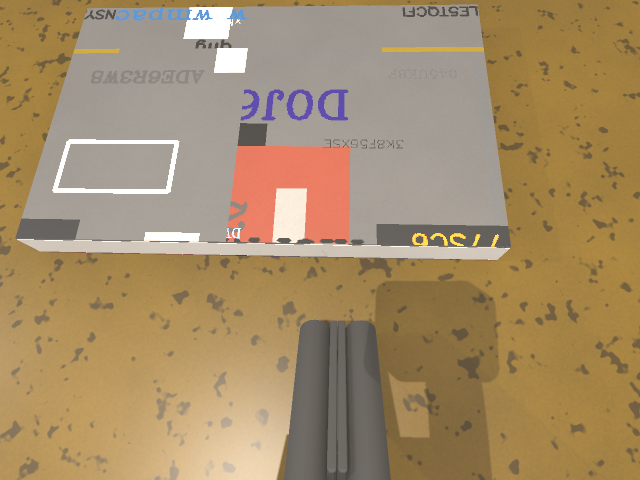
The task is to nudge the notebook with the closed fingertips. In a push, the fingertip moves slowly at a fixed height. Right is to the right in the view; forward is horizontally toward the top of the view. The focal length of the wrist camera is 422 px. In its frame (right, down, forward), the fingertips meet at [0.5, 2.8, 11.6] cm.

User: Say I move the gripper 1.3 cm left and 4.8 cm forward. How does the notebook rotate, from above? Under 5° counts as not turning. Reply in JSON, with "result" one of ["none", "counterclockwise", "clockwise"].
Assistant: {"result": "none"}
